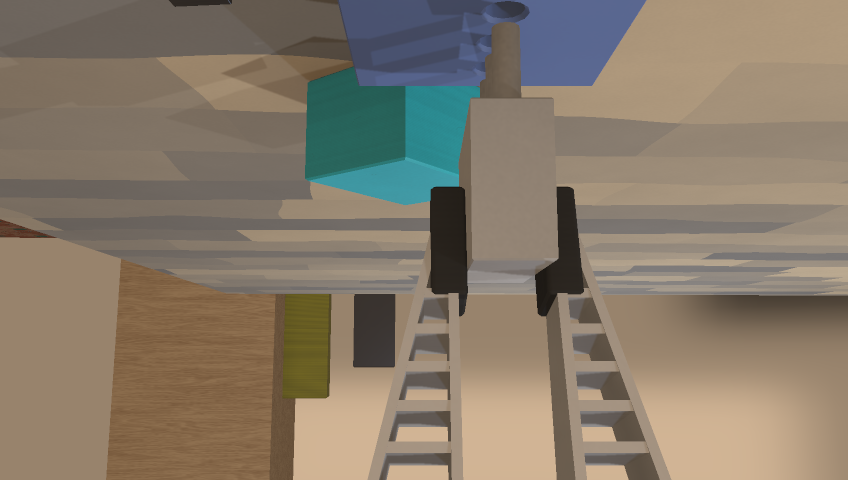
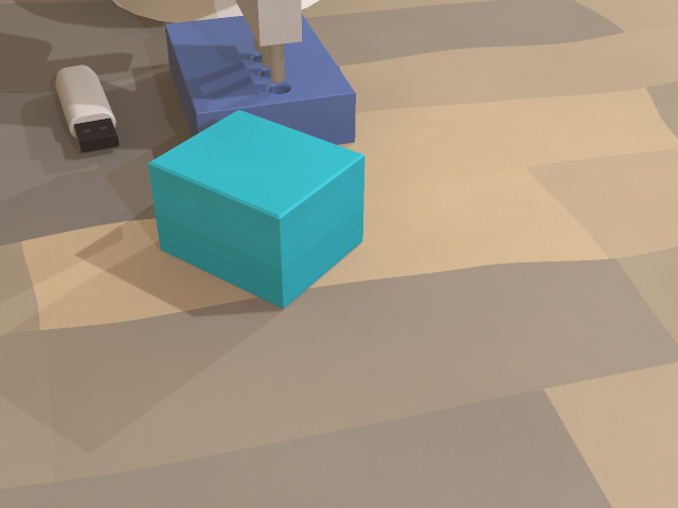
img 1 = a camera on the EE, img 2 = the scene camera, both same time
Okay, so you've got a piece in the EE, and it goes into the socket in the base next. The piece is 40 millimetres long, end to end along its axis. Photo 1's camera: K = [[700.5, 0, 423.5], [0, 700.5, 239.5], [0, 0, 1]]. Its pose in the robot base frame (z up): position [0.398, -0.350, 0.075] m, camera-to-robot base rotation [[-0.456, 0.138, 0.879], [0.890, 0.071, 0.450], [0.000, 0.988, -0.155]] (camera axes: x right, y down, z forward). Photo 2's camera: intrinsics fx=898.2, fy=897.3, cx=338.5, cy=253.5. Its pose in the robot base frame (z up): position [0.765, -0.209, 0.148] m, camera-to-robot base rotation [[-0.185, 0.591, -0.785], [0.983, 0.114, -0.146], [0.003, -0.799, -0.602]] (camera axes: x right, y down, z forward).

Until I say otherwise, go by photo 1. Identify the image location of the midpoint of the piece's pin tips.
[498, 57]

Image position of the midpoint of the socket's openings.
[497, 43]

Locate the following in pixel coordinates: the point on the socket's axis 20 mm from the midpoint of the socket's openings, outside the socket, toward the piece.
[499, 147]

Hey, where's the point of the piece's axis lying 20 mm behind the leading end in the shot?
[499, 162]

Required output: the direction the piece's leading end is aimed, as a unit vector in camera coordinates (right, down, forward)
[0.00, -0.99, 0.16]

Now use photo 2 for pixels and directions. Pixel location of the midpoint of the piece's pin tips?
[269, 63]

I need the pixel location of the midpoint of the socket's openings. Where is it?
[270, 72]

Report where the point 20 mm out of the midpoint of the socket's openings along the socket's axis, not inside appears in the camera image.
[267, 14]

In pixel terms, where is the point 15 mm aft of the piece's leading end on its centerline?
[267, 20]

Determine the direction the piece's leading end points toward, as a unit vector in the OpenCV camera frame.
[0.00, 0.80, 0.60]

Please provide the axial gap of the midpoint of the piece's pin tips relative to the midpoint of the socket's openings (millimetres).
3

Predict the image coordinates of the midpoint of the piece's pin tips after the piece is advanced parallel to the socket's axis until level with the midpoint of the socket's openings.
[270, 72]

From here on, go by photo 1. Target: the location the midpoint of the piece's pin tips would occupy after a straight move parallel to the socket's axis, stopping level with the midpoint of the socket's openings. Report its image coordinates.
[497, 42]

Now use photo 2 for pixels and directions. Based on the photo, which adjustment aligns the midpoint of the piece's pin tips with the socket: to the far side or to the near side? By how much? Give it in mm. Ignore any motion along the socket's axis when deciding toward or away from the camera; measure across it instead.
0 mm

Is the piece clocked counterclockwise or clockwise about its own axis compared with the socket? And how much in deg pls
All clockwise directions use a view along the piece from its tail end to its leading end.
0°

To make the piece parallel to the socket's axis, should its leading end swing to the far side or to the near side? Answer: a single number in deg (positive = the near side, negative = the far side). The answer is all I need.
0
